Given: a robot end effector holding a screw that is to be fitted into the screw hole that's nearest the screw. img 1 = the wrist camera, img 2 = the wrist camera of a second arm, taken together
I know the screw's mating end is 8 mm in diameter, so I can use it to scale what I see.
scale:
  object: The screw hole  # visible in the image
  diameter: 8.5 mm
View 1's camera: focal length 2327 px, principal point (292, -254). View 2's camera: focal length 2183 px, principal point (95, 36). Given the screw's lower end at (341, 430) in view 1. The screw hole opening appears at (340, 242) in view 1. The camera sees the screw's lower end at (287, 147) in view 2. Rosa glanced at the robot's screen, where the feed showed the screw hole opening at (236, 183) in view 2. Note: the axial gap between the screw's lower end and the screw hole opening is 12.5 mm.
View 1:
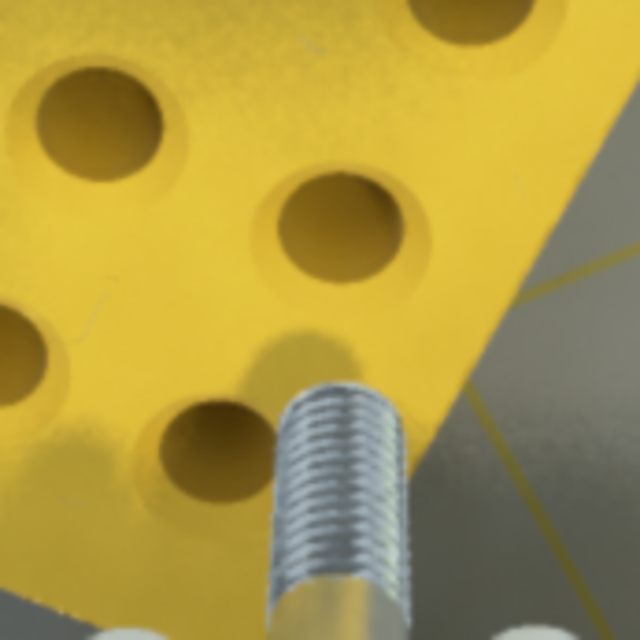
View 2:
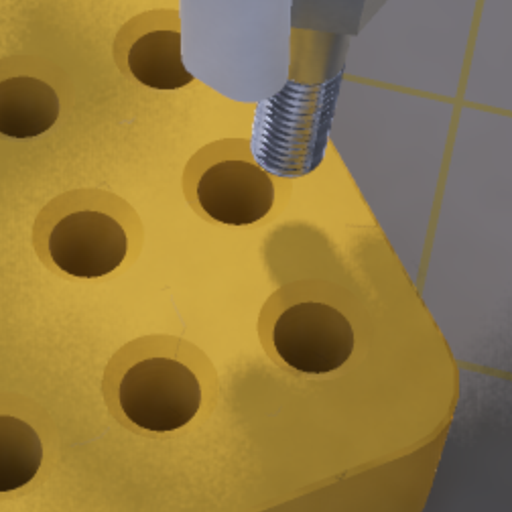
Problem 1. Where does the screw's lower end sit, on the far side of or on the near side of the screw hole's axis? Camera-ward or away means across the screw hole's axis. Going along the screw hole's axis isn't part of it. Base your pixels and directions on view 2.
Near side

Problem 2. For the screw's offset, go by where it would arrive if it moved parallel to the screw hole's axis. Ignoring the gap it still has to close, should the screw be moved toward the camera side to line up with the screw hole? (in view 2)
No

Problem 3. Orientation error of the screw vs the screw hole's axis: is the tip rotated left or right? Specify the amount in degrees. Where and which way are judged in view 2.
Left, 2°

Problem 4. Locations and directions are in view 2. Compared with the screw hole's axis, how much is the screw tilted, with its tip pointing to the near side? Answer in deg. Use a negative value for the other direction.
-1

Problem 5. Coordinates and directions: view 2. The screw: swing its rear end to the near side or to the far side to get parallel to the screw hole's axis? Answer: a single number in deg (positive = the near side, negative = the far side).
-1
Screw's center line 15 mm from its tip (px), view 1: (338, 600)
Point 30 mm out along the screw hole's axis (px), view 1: (335, 534)
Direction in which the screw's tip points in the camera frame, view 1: [0.03, -0.36, 0.93]
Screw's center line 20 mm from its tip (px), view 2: (309, 36)
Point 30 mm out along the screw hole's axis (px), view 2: (255, 17)
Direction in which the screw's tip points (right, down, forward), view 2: [-0.04, 0.58, 0.82]
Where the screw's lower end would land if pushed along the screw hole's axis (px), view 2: (277, 212)
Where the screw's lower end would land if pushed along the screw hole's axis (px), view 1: (342, 317)
